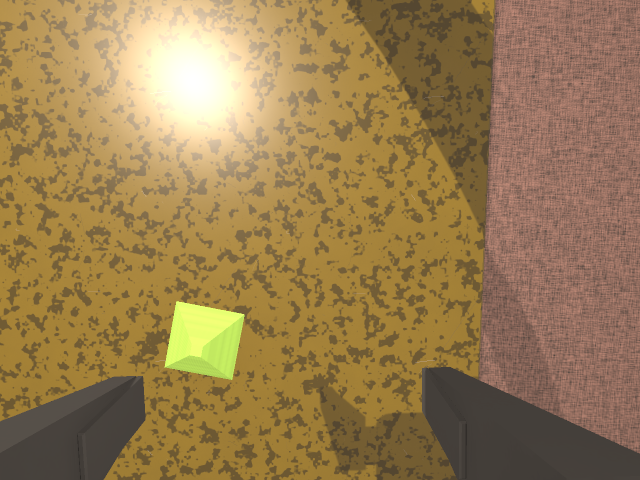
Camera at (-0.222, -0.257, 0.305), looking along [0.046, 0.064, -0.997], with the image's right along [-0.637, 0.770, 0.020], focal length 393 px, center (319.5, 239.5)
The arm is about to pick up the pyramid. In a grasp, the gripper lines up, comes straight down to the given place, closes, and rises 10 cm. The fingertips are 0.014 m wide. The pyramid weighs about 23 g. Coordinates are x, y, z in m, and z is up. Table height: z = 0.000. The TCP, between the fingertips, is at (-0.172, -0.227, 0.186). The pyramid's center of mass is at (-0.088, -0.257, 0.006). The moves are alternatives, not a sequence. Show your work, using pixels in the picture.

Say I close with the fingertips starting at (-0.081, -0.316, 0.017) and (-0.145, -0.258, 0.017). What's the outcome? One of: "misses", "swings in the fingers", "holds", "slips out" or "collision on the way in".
Open fingertips: (129, 305) and (245, 289)
Their height above the table: 0.017 m
Way in: clear.
Between the pads: nothing. They close 0.015 m short of it.
Answer: misses

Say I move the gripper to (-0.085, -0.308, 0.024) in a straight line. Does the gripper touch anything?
Path of the gripper's tip: (284, 393) to (136, 311)
Height above the table: 0.186 m to 0.024 m
Nothing is in the way.
Answer: No

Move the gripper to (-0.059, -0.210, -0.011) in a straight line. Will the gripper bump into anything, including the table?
Path of the gripper's tip: (284, 393) to (231, 397)
Height above the table: 0.186 m to -0.011 m
After 0.216 m, a finger hits the table at (288, 404).
Answer: Yes

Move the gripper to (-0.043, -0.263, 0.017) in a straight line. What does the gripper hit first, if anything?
Path of the gripper's tip: (284, 393) to (154, 388)
Height above the table: 0.186 m to 0.017 m
Nothing is in the way.
Answer: Nothing

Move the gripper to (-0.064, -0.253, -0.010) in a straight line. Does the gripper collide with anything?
Path of the gripper's tip: (284, 393) to (192, 361)
Height above the table: 0.186 m to -0.010 m
After 0.215 m, a finger hits the table at (250, 369).
Answer: Yes.
